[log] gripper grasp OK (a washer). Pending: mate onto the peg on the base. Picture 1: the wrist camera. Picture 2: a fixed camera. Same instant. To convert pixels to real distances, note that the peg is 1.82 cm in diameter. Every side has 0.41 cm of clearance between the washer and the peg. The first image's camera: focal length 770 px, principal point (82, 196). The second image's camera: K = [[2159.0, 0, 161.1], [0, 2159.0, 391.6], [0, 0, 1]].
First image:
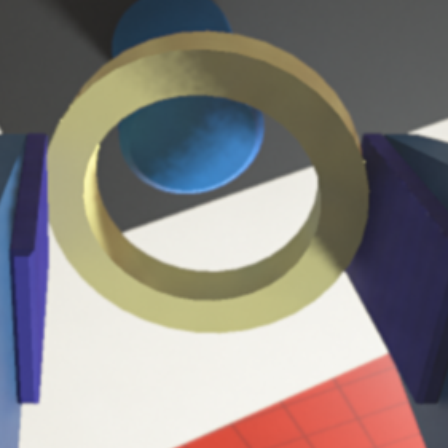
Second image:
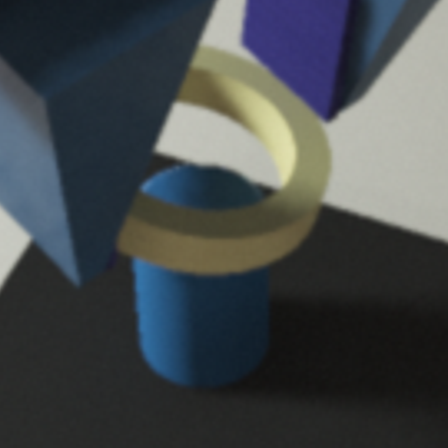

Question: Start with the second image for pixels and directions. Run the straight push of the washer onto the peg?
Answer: Not yet. Swing the washer's rear end 14 deg left and 2 deg closer to the camera, pivoting on its leading end. Then slide it straight on.
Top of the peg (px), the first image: (192, 139)
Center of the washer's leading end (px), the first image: (203, 178)
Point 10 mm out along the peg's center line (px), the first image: (202, 186)
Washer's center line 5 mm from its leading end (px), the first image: (199, 198)
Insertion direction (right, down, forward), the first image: [0.00, -0.59, 0.81]
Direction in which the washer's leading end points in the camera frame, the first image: [0.22, -0.47, 0.85]
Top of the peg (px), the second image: (199, 207)
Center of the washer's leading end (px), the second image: (183, 172)
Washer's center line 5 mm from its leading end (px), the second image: (192, 144)
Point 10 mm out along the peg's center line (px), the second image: (196, 154)
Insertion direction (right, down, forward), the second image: [0.04, 0.61, 0.79]
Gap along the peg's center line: 5.8 mm
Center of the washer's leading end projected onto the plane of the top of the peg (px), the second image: (185, 202)
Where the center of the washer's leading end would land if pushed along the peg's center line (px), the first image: (197, 152)
